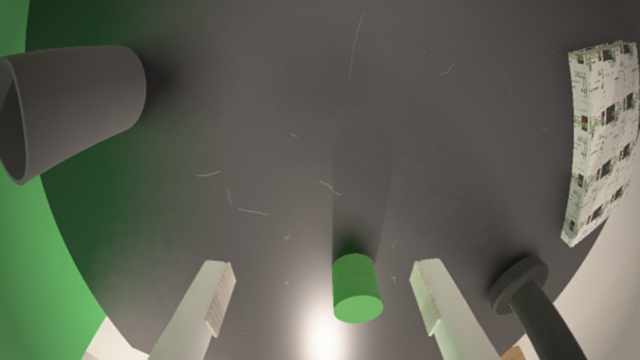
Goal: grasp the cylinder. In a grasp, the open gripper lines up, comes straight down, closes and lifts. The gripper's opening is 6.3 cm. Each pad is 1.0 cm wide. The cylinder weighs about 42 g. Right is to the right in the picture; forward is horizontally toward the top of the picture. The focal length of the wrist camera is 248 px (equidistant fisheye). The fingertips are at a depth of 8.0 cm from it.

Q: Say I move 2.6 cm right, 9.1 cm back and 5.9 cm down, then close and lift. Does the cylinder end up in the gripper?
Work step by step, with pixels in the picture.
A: Open fingertips: [313, 300] and [395, 296]
Their height above the table: 3.4 cm
Way in: clear.
The fingers overlap it by 1.0 cm from their tips.
Width at the pads: 3.6 cm
Once gripped, the pads press on it head-on.
Weight: about 42 g
Center of mass: [355, 288], 0.1 cm horizontally from the middle of where it's gripped
The pads can hold that.
Answer: Yes.
